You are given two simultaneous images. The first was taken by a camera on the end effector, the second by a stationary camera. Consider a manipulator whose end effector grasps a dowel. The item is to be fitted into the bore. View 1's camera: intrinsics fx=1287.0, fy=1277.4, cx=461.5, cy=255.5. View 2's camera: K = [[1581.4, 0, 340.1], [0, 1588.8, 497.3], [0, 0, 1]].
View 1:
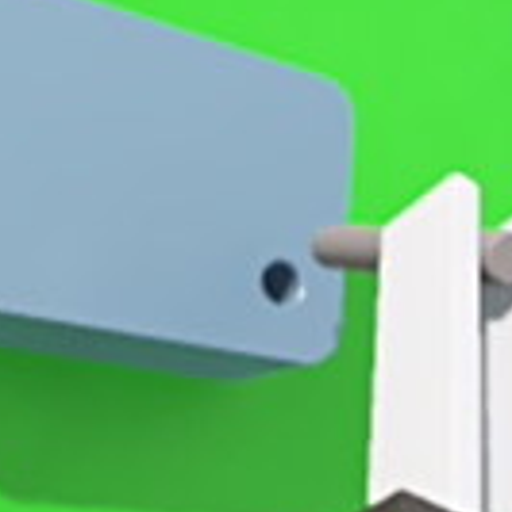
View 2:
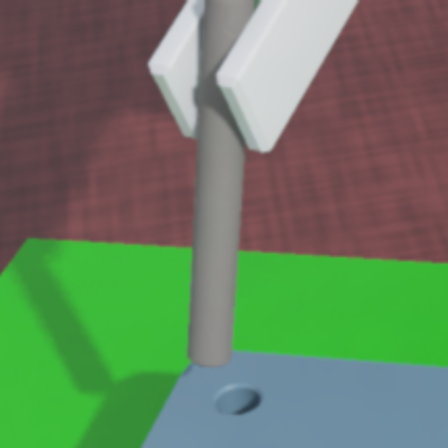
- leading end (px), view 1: (329, 247)
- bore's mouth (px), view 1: (283, 283)
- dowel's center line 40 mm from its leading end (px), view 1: (474, 256)
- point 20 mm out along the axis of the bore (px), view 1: (363, 256)
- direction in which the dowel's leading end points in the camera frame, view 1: [-0.49, -0.03, 0.87]
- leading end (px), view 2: (209, 359)
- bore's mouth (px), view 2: (237, 399)
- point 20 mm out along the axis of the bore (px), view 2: (215, 278)
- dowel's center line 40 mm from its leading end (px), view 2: (226, 60)
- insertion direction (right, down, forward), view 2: [0.10, 0.75, 0.66]
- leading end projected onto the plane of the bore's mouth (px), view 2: (219, 414)
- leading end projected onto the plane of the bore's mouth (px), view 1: (293, 259)
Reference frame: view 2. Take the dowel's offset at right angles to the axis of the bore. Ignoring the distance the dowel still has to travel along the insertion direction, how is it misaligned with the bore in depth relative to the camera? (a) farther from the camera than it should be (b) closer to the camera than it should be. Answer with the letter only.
b
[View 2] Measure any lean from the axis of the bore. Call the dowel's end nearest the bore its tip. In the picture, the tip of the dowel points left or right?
left
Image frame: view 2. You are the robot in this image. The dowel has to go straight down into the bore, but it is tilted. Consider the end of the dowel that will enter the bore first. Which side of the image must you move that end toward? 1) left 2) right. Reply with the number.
2
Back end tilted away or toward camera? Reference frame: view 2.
away
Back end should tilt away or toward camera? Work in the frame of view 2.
toward
